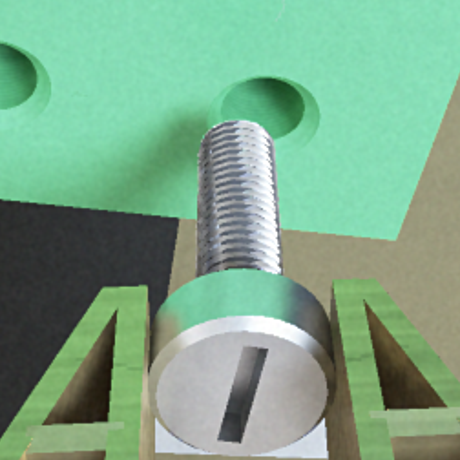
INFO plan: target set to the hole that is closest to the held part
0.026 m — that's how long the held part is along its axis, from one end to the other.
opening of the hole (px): (263, 119)
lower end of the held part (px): (236, 149)
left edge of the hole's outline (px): (221, 122)
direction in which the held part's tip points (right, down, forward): [-0.07, -0.51, 0.86]
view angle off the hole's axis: 41 degrees
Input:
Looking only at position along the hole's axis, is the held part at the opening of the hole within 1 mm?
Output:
no
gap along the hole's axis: 6.8 mm
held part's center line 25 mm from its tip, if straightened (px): (249, 420)
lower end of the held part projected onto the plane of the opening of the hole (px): (234, 93)
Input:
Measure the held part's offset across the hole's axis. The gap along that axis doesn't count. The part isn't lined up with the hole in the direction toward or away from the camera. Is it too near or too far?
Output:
Too near
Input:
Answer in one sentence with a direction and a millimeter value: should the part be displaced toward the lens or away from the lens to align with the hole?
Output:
It should be displaced 3.0 mm away from the lens.
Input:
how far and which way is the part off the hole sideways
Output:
2.3 mm left
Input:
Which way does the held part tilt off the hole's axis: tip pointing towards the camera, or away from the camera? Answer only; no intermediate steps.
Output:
away
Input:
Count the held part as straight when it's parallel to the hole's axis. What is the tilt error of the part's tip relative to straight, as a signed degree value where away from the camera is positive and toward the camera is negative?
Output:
+9°
